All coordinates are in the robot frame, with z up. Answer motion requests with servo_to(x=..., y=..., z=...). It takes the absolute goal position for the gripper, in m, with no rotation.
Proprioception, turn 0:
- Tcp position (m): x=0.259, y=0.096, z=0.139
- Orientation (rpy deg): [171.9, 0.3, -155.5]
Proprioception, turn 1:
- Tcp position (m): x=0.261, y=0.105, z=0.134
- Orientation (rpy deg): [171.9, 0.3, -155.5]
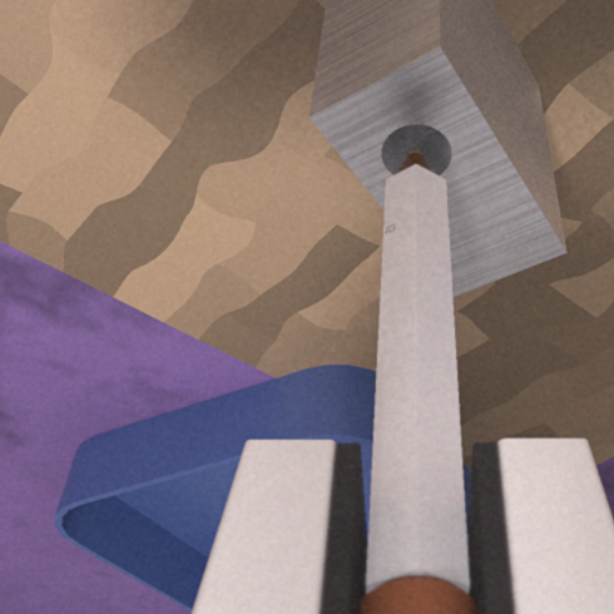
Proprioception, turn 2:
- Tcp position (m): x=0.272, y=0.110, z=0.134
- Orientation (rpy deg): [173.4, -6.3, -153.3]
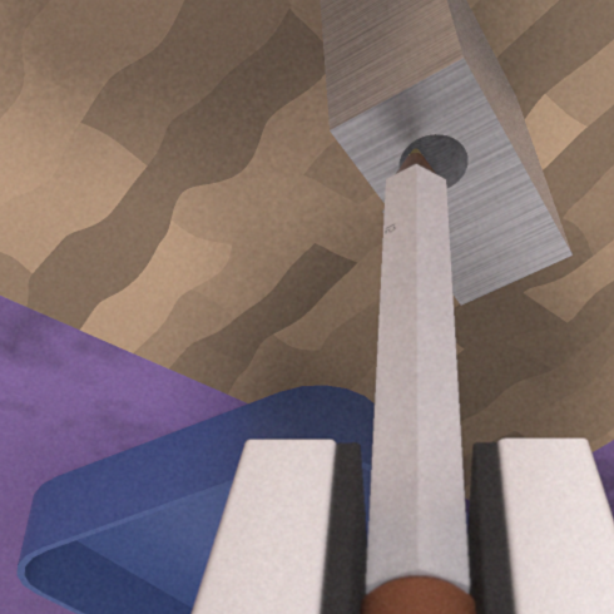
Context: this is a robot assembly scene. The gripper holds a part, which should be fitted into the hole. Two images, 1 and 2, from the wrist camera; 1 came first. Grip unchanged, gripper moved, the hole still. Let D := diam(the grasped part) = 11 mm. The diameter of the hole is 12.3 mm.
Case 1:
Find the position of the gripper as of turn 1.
x=0.261, y=0.105, z=0.134
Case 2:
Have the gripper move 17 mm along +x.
servo_to(x=0.289, y=0.110, z=0.134)
